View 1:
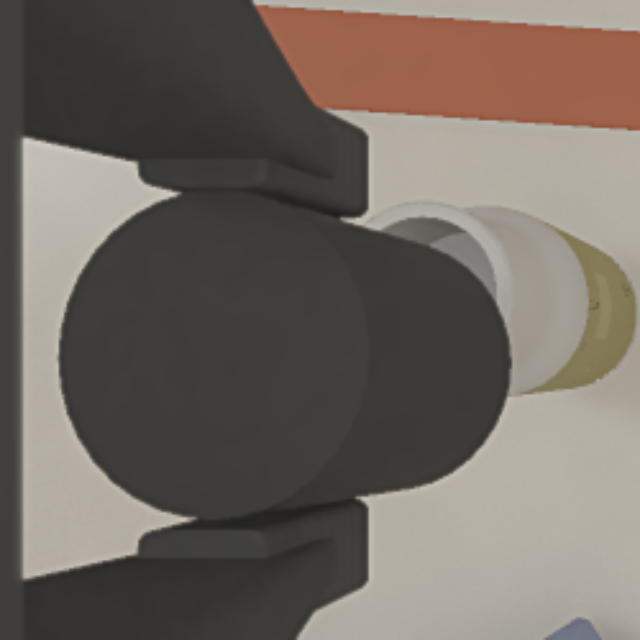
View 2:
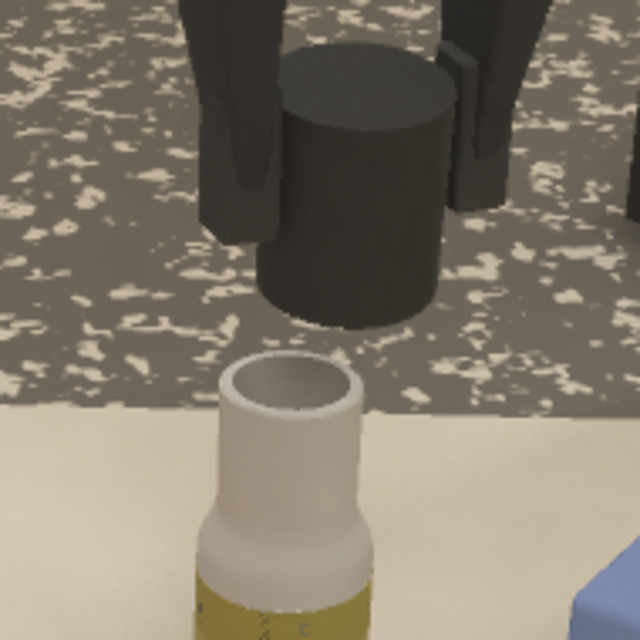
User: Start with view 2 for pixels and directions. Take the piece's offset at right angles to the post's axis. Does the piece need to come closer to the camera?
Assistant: Yes.

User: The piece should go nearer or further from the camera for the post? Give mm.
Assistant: Nearer, 4.9 mm.

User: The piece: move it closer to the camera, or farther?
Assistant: Closer

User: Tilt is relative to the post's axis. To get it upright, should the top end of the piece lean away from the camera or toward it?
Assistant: away

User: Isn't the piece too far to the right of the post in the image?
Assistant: Yes
